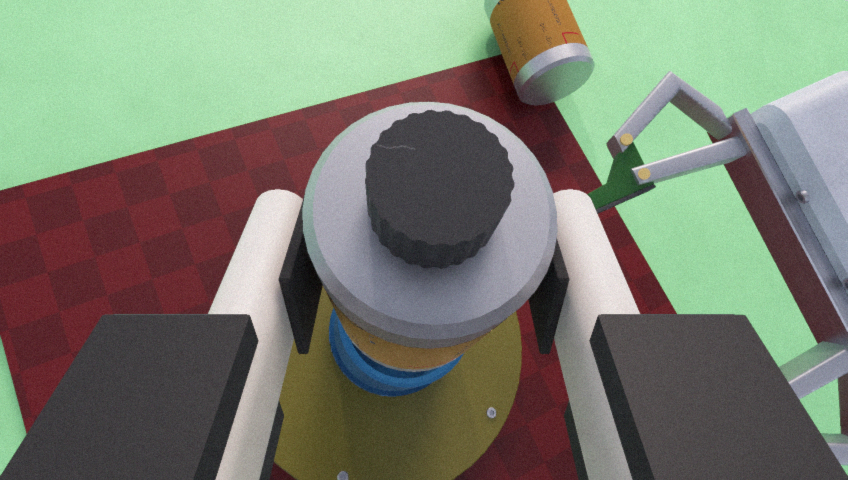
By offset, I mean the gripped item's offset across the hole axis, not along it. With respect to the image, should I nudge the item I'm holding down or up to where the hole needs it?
up
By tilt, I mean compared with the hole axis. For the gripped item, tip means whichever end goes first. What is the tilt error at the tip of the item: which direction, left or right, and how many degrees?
Right, 8°
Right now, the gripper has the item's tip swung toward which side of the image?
Right
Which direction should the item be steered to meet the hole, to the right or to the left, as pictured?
It should be steered to the right.
